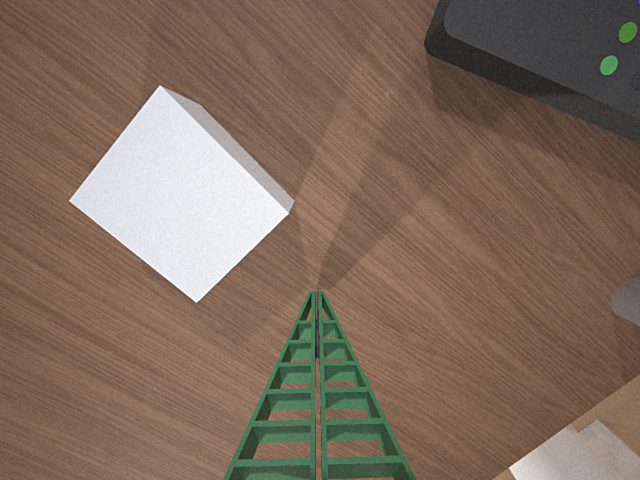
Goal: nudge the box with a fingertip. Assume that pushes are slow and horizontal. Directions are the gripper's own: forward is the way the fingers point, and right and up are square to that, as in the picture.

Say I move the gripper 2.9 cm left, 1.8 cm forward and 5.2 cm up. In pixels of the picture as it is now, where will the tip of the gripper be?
[259, 204]

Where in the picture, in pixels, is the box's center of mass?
[198, 200]

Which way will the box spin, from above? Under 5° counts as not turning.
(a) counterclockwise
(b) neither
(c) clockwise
a

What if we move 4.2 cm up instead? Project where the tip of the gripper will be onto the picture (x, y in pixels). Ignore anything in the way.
[315, 239]

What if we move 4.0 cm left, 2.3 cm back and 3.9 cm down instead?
[250, 373]
